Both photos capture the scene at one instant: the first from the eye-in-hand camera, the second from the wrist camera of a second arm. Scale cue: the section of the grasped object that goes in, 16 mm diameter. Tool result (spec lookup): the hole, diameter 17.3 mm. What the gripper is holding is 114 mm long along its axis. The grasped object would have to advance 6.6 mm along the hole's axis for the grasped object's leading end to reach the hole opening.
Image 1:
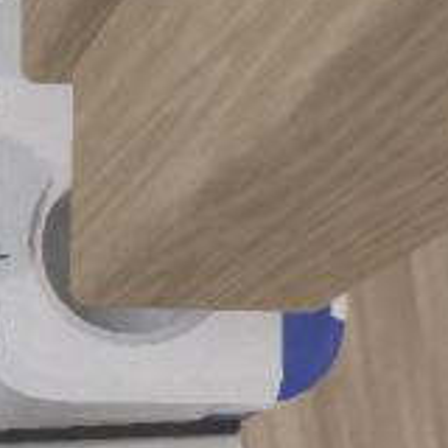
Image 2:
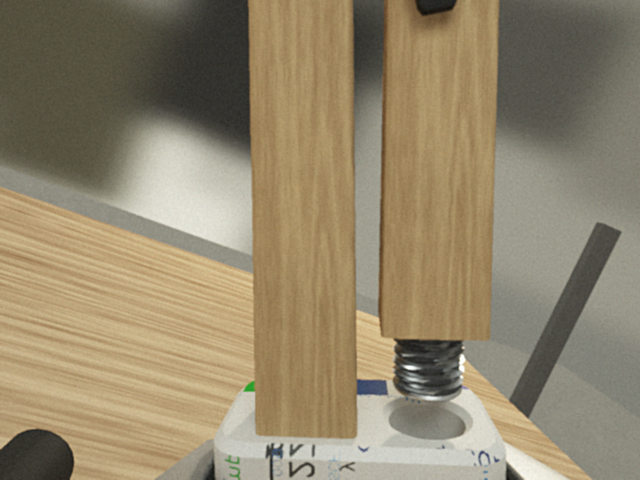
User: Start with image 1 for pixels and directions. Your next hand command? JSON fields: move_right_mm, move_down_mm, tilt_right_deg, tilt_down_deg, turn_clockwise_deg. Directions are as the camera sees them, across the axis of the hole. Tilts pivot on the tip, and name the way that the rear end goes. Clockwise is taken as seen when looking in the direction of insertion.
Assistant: {"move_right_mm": -0.3, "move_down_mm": 0.0, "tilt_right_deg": 0, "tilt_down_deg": 0, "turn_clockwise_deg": 0}
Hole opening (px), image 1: [133, 243]
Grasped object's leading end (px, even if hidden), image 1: [153, 226]
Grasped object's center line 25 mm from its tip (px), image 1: [234, 151]
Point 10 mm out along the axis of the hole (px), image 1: [160, 217]
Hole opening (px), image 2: [426, 415]
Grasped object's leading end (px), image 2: [427, 387]
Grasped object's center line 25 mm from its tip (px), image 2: [429, 280]
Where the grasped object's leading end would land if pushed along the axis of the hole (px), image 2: [426, 415]
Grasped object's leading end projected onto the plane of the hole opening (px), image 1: [136, 243]
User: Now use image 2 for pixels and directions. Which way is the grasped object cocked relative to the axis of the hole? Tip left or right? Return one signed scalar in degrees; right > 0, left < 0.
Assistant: 0
